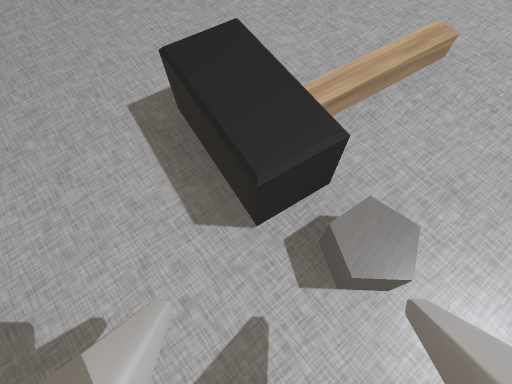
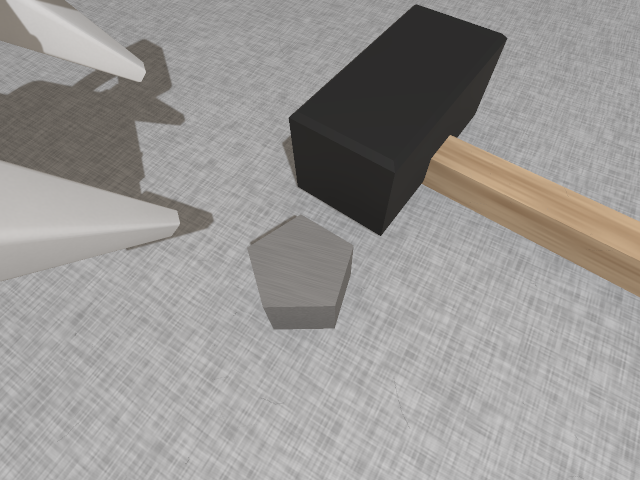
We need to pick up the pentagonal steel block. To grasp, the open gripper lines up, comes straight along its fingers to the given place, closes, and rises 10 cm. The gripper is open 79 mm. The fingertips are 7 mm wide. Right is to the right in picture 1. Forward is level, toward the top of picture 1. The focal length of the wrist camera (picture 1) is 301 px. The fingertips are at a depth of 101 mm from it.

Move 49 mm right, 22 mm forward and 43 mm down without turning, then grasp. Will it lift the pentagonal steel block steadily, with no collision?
Yes.

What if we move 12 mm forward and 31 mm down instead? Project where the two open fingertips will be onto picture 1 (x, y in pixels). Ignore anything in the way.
[192, 287] and [369, 286]

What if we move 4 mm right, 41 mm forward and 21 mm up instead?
[183, 172] and [418, 170]
